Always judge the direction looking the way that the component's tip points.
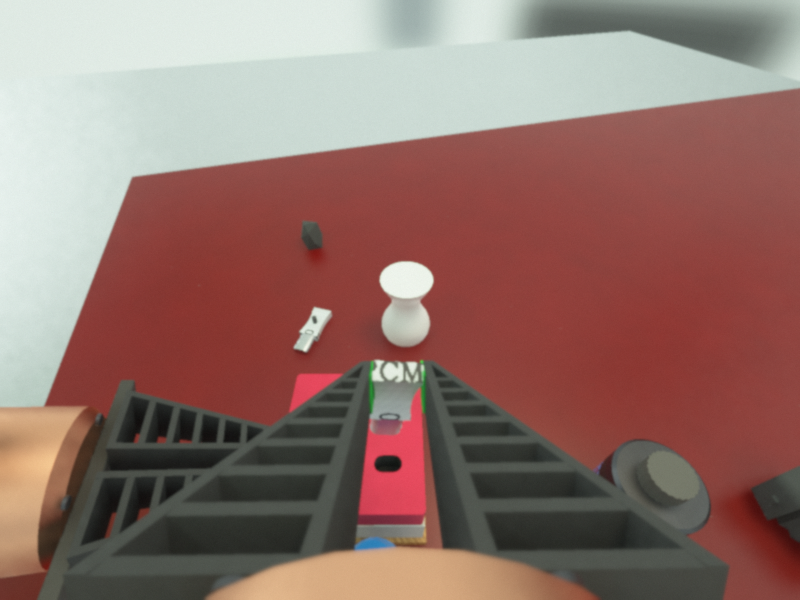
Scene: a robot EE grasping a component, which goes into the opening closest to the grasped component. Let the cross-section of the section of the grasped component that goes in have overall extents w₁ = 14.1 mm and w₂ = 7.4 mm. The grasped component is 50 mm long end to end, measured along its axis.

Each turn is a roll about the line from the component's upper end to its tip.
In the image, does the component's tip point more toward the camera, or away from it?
away
